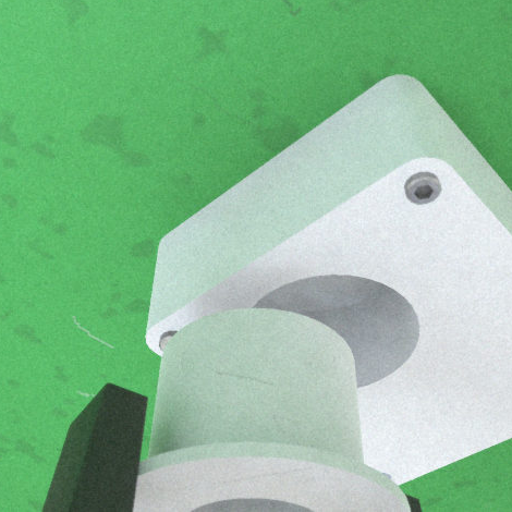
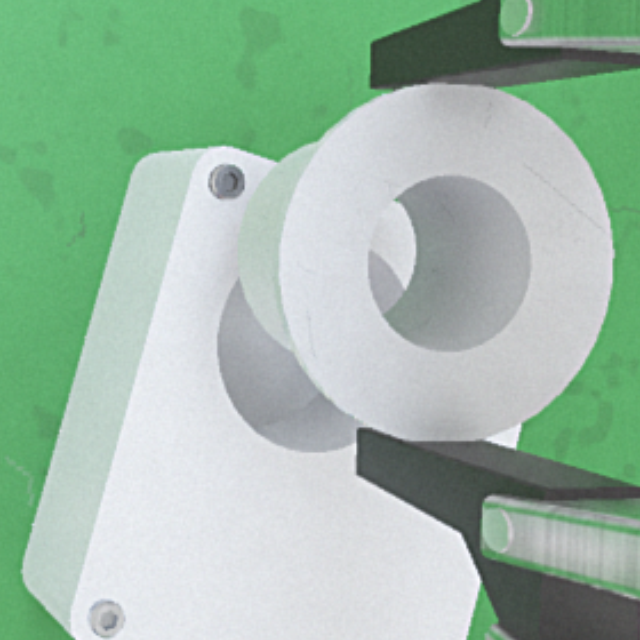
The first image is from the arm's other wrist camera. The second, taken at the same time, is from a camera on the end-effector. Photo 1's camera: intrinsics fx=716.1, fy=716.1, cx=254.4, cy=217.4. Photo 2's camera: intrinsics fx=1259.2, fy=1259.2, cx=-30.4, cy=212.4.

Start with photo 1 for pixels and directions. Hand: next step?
Swing the gripped spacer's tail end 4° toward the camera, pivoting on its leading end. Move the gripped spacer 13.4 mm right and 7.0 mm away from the camera. Then guide it straight in.

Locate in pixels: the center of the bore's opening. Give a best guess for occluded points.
x=329, y=338

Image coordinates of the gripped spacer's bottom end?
x=257, y=368

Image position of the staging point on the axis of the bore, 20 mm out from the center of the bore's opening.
x=338, y=428

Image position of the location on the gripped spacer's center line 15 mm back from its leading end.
x=256, y=447

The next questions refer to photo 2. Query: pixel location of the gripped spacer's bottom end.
x=345, y=251

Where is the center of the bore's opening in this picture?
x=318, y=343

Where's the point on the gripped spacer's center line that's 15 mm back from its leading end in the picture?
x=396, y=257

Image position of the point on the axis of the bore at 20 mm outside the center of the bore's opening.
x=390, y=358

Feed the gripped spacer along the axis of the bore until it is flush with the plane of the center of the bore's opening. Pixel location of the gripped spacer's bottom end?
x=305, y=248

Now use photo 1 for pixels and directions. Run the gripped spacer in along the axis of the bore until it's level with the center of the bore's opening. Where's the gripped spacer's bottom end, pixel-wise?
x=257, y=317

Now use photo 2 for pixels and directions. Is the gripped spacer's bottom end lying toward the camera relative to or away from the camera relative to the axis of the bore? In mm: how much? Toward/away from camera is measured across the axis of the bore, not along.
4.5 mm toward

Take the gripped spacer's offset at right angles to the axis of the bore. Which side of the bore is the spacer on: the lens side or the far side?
the lens side
